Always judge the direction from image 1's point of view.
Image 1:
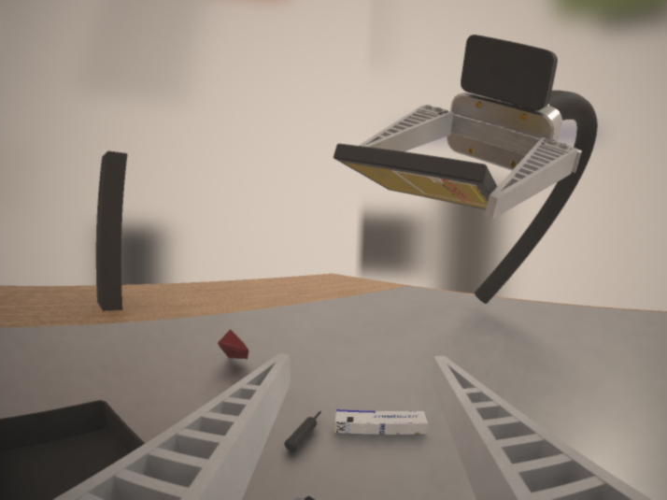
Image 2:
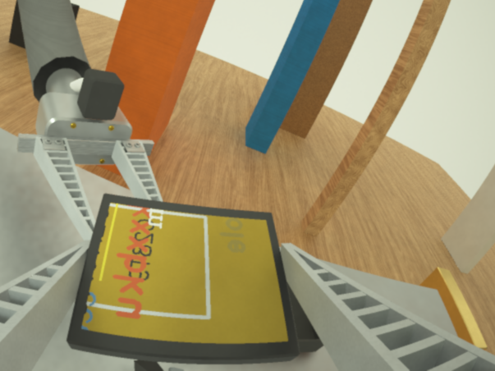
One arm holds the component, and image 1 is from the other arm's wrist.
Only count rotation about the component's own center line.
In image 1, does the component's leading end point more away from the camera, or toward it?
toward
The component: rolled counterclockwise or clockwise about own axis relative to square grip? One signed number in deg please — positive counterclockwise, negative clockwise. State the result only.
8
